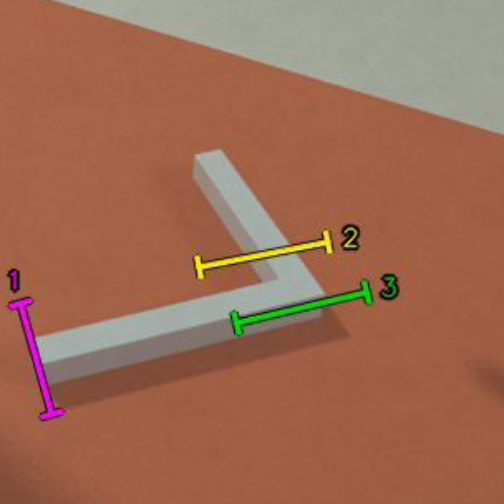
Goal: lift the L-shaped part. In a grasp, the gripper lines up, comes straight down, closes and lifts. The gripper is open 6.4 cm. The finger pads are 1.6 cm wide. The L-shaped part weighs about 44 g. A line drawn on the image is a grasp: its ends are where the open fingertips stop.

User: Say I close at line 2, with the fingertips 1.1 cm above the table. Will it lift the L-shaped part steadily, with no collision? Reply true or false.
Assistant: true
